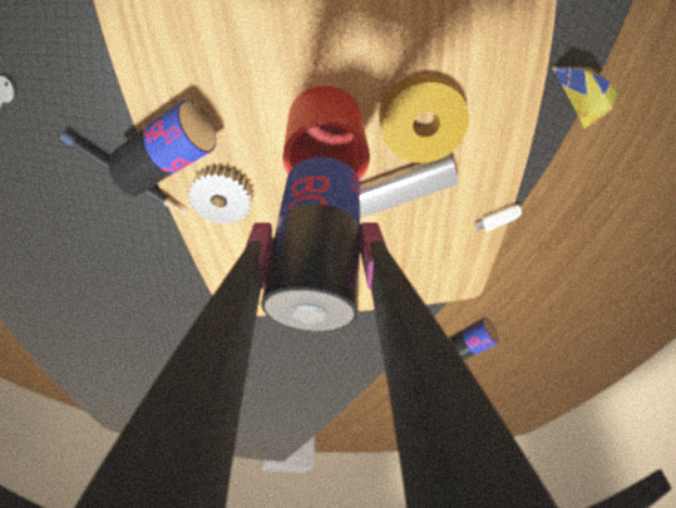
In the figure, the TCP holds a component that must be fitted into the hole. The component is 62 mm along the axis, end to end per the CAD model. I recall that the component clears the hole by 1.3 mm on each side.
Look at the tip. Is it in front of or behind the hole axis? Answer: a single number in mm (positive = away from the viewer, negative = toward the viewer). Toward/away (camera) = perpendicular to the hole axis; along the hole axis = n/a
2
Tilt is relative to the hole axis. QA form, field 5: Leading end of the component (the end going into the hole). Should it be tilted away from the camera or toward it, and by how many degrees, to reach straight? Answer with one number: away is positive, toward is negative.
6°
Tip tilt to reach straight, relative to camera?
6° away from the camera.
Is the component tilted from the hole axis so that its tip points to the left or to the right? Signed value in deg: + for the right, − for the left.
5
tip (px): (323, 186)
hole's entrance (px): (326, 159)
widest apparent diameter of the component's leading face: 75 px
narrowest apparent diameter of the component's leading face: 54 px
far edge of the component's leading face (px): (324, 211)
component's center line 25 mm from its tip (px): (318, 230)
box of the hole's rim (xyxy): [289, 127, 363, 188]
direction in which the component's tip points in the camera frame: [0.09, -0.72, 0.69]
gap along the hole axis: 18 mm
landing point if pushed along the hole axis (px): (322, 163)
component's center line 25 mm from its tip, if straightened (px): (324, 225)
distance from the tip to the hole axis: 3 mm
